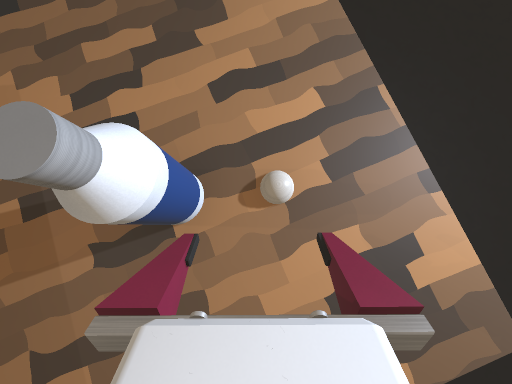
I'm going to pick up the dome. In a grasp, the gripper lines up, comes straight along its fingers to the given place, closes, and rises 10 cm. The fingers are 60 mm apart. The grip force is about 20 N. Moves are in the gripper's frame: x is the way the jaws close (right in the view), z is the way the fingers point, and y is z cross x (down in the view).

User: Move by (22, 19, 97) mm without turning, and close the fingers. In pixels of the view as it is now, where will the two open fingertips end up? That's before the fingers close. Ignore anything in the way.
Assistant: (248, 180) and (311, 179)

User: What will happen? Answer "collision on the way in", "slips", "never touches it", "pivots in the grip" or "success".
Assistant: slips

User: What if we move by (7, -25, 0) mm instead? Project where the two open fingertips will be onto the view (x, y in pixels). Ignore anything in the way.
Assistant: (207, 195) and (340, 194)

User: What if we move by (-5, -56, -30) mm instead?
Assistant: (118, 151) and (357, 149)
